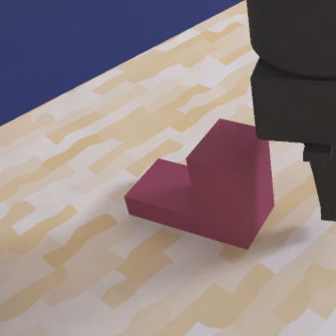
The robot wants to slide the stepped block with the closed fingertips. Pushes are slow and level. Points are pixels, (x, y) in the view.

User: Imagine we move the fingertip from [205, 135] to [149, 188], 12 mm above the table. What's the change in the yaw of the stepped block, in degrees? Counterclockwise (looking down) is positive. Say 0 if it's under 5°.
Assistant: 29
